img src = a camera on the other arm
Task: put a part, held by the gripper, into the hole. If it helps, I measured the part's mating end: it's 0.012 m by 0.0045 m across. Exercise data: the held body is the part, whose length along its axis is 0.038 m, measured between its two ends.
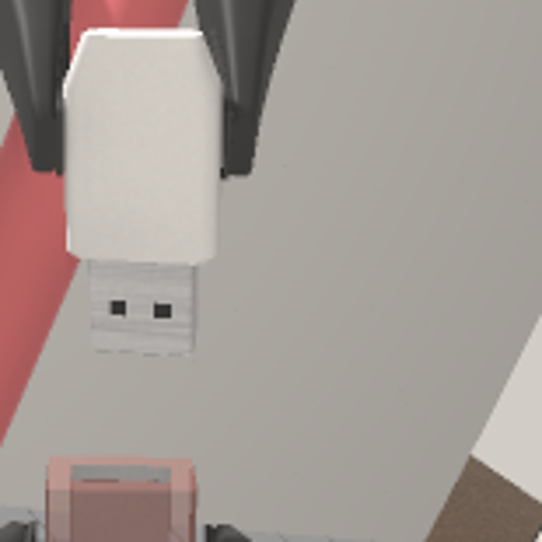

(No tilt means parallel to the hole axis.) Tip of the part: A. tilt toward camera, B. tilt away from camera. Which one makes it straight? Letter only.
A
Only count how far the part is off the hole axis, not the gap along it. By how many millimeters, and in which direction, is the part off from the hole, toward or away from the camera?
2 mm toward the camera
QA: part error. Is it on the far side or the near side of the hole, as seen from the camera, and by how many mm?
Near side, 2 mm
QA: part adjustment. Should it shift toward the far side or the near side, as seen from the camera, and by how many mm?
Far side, 2 mm
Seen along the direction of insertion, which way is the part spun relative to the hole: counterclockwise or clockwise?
It's spun clockwise.
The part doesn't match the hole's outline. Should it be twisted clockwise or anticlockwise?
anticlockwise
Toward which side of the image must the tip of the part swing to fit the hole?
Left
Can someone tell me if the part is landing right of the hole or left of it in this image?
It's landing right of it.
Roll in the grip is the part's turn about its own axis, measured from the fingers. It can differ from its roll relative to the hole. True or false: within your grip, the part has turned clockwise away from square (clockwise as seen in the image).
True
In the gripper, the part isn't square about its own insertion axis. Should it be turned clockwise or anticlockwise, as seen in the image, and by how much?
anticlockwise, 13°
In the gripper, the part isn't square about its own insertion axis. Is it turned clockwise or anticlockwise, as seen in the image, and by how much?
clockwise, 13°
